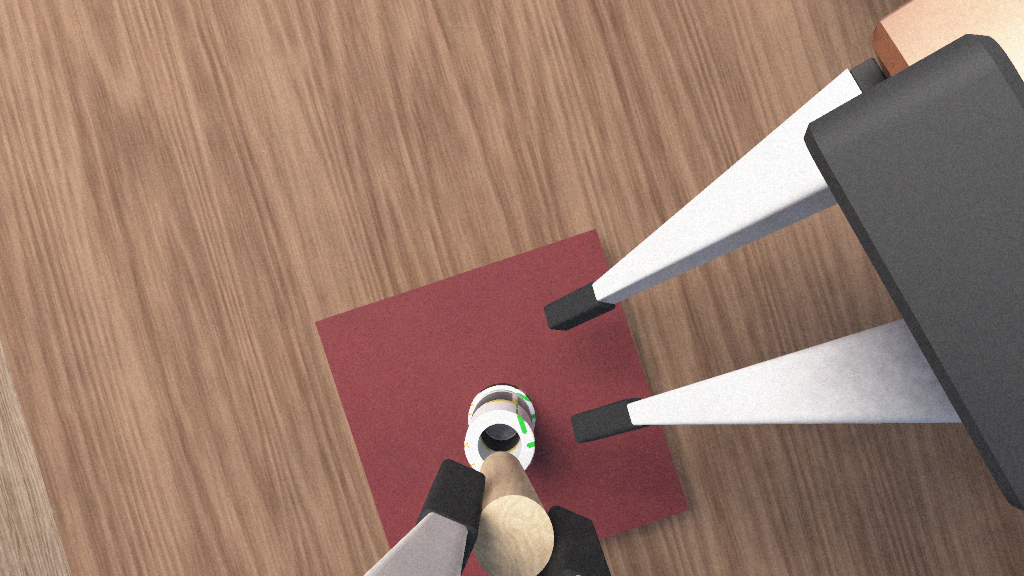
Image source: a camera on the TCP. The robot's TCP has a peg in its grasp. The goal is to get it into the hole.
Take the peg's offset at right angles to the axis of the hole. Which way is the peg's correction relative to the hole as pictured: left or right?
Left
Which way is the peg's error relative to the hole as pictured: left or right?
Right
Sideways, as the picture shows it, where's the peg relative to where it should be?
Too far right
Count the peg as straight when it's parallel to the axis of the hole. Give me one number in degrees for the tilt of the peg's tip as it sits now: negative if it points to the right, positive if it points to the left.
+2°
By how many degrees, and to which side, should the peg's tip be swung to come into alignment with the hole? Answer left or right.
2 degrees, right
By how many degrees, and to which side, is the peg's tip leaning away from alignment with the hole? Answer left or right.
2 degrees, left
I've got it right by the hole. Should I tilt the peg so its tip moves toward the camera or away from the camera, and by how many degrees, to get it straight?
Tip toward the camera, 13°
